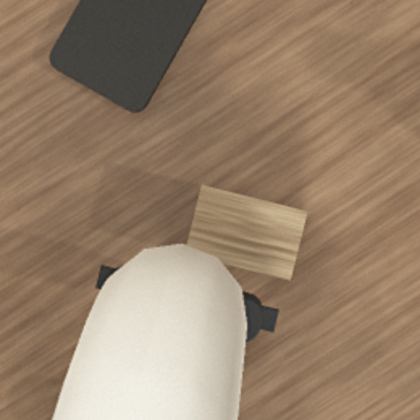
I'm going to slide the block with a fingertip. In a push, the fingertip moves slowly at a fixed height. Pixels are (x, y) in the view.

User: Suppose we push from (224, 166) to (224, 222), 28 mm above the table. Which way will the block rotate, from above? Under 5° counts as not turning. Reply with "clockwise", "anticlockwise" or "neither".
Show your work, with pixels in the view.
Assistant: In the view, it goes mostly down.
The center of mass is at (246, 231).
The push's line passes left of the center of mass.
Pushing down, left of the center of mass, turns it counterclockwise.
Answer: anticlockwise
